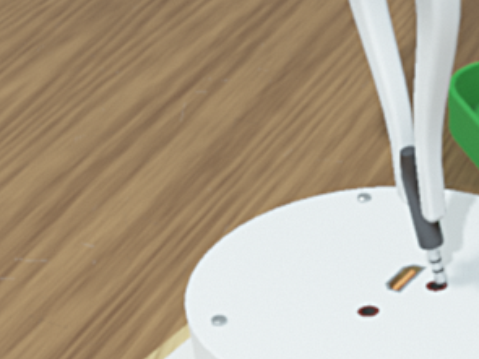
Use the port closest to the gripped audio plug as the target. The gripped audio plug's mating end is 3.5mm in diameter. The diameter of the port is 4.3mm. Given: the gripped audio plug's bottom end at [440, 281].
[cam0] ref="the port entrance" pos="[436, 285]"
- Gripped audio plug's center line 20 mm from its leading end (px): [426, 225]
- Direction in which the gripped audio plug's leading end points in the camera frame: [0.17, 0.70, 0.69]
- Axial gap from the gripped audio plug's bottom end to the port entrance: 0.12 cm
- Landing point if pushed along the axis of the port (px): [440, 284]
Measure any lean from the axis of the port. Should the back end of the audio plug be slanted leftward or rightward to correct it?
It should be slanted rightward.
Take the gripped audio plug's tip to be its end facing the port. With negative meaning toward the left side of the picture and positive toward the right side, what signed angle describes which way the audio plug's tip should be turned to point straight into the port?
-9°
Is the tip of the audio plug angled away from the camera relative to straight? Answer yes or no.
yes
